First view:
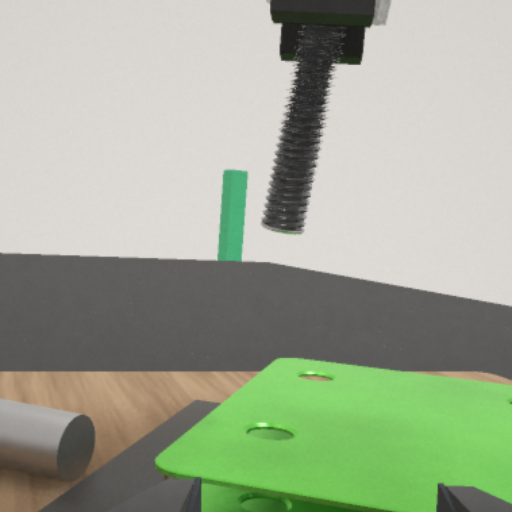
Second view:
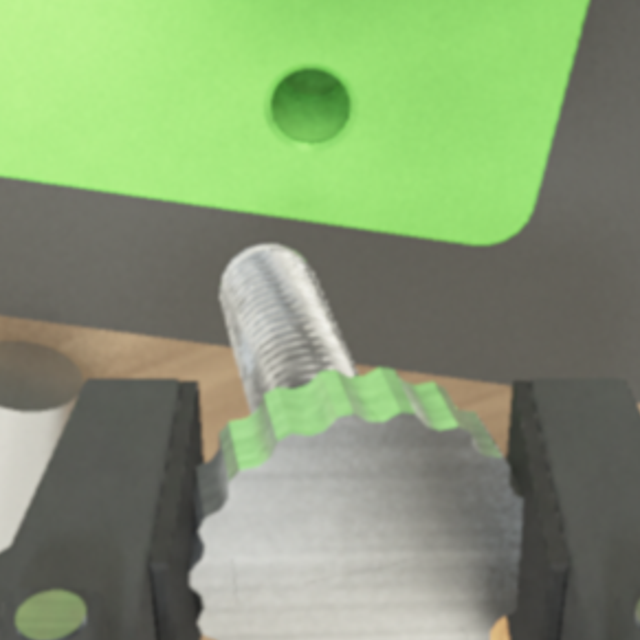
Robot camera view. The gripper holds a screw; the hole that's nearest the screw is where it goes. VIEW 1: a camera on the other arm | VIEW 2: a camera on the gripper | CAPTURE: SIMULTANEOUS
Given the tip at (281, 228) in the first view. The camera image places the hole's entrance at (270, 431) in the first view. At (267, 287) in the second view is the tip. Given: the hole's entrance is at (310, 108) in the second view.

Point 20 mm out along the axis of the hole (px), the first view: (276, 357)
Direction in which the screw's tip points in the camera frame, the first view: [-0.18, 0.92, 0.34]
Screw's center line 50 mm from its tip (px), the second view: (342, 500)
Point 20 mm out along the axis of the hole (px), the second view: (308, 161)
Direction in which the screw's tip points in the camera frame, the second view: [-0.18, -0.39, 0.90]
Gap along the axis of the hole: 53 mm
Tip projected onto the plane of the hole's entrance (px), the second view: (283, 117)
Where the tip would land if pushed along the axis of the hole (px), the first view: (265, 425)
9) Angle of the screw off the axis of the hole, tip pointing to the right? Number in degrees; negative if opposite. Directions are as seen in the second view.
-10
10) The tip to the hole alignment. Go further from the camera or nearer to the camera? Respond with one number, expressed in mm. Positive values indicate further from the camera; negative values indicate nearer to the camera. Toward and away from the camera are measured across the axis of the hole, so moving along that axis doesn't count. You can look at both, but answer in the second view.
-2
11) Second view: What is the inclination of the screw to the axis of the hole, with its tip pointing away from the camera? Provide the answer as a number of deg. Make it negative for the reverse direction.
+8
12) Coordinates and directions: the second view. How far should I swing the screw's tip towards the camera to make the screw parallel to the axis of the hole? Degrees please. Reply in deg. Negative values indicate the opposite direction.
+8
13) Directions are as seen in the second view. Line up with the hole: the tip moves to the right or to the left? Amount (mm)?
Right, 4 mm
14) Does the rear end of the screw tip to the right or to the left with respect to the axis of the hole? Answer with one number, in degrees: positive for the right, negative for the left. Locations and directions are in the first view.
+7
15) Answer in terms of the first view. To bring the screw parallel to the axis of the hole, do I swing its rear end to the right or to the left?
Left
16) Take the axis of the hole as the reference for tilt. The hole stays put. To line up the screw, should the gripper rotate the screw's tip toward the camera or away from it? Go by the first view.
Rotate the tip 11° toward the camera.
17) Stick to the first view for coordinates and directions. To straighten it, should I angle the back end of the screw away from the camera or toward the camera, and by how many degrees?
Away from the camera, 11 degrees
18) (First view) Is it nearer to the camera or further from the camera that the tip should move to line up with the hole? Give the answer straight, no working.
Nearer
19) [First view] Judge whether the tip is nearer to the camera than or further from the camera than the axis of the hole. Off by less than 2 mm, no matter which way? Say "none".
Further
